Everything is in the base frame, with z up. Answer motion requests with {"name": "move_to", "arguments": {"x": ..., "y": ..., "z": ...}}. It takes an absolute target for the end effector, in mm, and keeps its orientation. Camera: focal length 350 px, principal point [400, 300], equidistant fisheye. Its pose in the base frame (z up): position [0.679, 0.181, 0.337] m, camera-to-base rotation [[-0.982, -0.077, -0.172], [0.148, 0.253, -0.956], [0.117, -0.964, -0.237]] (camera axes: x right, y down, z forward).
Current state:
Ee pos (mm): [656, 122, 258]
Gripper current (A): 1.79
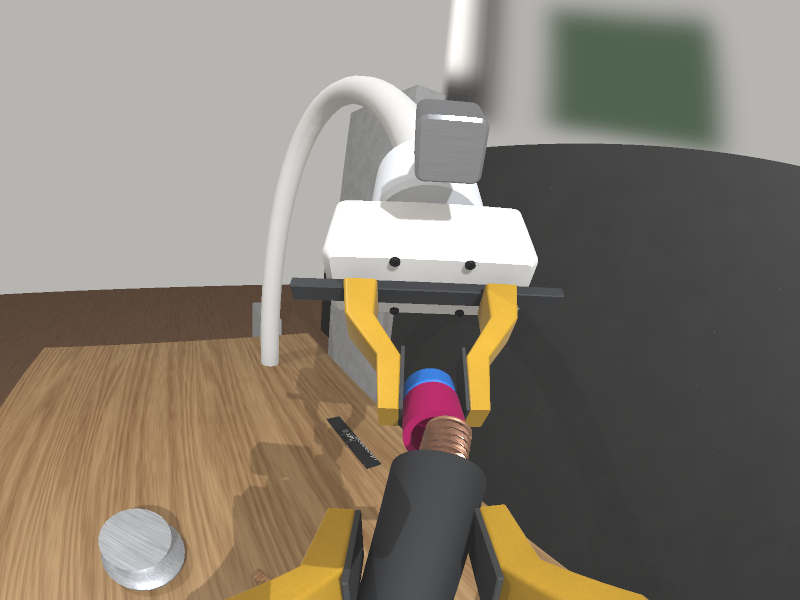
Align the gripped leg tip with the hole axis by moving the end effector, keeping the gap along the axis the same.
{"name": "move_to", "arguments": {"x": 659, "y": 121, "z": 253}}
